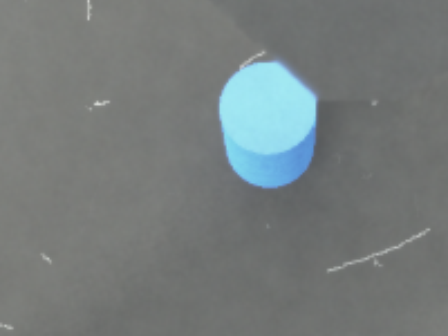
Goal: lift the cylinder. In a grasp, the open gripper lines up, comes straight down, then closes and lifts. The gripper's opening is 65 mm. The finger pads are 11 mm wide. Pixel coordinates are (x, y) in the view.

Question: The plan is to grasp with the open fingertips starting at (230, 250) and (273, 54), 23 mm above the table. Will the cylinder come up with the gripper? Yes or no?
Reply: Yes
